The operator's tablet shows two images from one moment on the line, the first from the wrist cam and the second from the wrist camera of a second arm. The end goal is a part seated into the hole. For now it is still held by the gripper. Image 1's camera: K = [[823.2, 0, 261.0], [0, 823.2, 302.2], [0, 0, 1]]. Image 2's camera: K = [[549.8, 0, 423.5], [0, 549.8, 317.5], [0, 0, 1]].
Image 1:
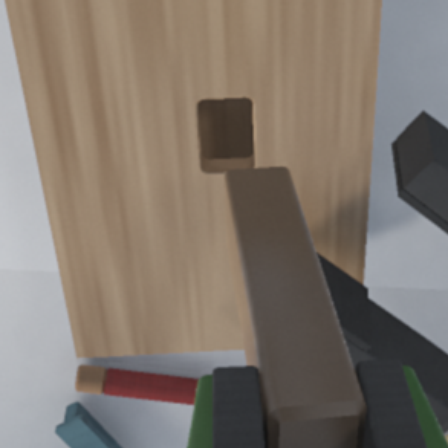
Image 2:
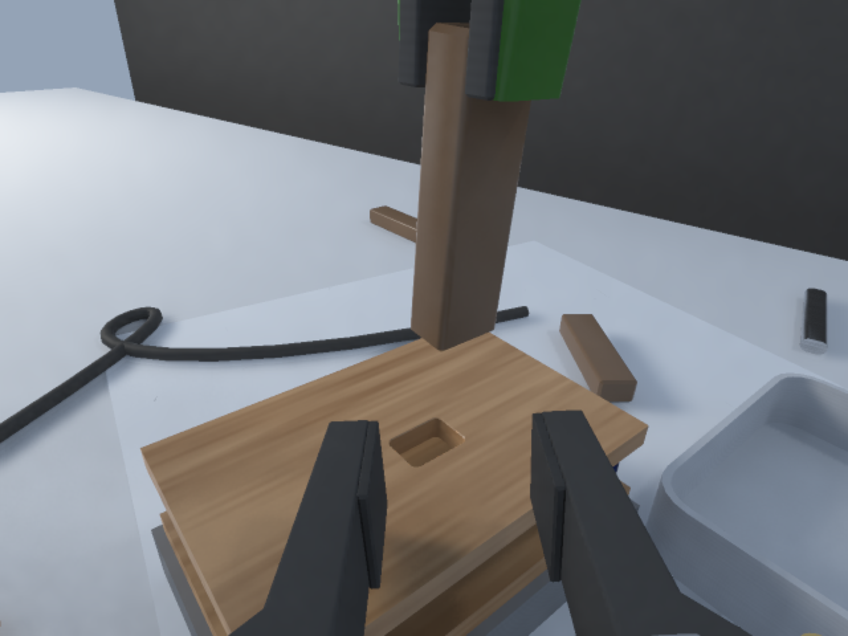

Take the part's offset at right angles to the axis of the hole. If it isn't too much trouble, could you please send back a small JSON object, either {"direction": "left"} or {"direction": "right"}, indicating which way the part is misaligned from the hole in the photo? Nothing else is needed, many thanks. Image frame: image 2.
{"direction": "right"}
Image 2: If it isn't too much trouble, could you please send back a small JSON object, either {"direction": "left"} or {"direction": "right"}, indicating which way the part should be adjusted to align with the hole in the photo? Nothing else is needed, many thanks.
{"direction": "left"}
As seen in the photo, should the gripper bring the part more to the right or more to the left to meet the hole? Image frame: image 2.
It should bring it more to the left.
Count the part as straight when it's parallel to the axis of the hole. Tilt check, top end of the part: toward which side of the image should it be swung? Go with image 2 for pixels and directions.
Left
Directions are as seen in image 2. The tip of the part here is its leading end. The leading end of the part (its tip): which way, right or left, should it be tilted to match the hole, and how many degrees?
Right, 2.4°
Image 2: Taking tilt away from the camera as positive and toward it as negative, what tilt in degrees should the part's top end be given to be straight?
+3.1°
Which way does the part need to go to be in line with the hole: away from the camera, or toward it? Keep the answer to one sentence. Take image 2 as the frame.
It needs to go away from the camera.
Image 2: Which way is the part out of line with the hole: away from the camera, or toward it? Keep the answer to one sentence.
It is out of line toward the camera.
